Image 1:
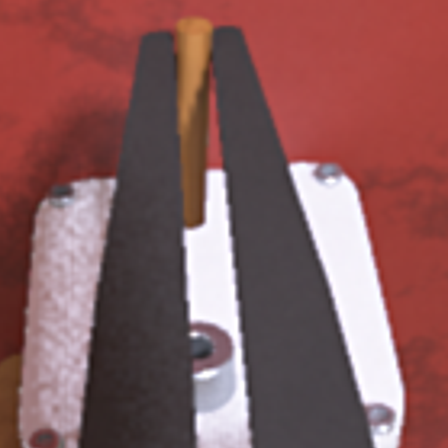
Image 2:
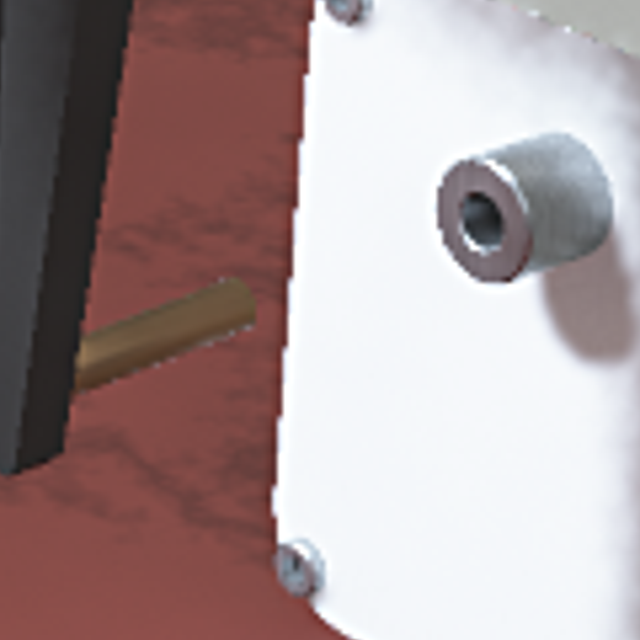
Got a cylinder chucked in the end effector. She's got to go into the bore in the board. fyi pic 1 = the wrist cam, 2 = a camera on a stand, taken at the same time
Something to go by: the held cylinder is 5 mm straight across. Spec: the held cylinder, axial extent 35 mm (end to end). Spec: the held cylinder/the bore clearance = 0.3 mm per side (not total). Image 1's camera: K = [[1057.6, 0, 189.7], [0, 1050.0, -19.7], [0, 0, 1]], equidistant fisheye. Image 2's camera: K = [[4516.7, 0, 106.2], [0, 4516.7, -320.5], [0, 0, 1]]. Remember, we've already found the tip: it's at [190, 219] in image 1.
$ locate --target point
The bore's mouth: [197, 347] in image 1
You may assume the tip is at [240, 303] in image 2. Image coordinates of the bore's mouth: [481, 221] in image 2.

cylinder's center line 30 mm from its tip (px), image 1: [193, 56]
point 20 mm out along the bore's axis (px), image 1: [190, 274]
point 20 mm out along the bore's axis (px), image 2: [338, 268]
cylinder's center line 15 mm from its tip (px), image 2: [114, 352]
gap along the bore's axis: 3.2 cm
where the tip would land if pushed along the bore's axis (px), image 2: [474, 226]
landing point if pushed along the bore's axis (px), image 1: [202, 343]

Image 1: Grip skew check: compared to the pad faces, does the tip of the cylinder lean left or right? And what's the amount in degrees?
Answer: left, 5°

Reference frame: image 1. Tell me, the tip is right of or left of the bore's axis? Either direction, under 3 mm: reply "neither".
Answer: neither

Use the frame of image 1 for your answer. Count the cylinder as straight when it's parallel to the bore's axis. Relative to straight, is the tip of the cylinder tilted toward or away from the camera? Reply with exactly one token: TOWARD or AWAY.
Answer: TOWARD

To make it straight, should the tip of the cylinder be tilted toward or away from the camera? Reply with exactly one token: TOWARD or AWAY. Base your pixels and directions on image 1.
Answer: AWAY

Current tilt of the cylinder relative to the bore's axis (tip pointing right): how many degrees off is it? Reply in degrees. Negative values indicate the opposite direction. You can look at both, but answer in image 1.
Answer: -5

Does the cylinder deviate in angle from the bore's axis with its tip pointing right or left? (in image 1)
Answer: left

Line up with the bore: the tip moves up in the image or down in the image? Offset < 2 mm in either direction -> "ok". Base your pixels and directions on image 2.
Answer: ok
